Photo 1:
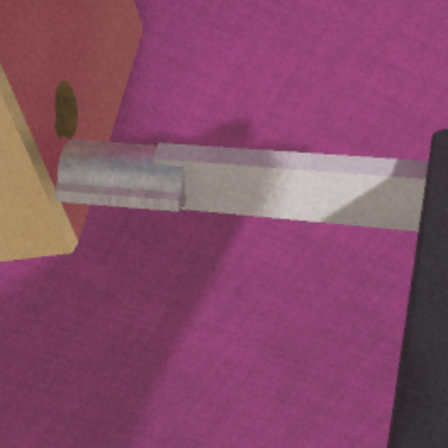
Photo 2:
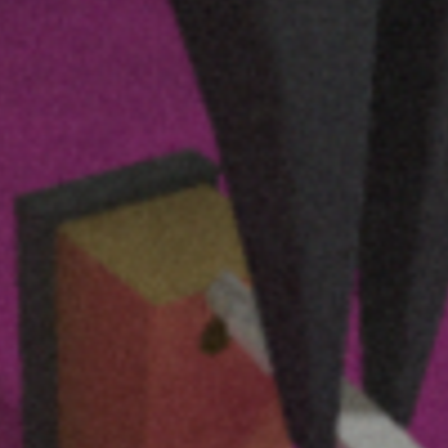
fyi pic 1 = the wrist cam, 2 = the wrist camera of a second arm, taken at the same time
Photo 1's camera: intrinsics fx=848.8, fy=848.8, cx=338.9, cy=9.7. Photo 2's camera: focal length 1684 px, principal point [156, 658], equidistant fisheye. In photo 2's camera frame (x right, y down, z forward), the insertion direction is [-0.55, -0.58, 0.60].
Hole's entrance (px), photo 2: [216, 337]

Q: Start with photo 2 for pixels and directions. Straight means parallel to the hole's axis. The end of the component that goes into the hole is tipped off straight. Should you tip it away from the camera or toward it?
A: toward

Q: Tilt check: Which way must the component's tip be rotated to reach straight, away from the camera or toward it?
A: The tip must be rotated 11° toward the camera.
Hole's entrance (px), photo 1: [66, 109]
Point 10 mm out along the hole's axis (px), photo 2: [254, 367]
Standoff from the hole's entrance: 2.1 mm
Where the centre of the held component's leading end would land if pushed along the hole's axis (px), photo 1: [47, 170]
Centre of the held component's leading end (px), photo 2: [223, 293]
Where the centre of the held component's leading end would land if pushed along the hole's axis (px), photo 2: [215, 287]
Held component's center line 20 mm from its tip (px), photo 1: [260, 183]
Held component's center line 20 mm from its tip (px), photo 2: [281, 351]
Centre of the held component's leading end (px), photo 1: [67, 167]

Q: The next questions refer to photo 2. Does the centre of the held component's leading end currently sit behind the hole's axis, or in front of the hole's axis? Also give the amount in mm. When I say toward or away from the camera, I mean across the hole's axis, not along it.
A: In front, 7.0 mm

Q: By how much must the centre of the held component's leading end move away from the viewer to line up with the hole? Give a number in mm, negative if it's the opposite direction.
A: 7.0

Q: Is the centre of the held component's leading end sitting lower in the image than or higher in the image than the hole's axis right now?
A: Higher

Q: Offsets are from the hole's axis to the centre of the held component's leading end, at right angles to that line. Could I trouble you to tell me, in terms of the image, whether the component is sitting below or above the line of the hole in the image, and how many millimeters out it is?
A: Above, 6.0 mm
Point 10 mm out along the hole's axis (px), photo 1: [154, 98]
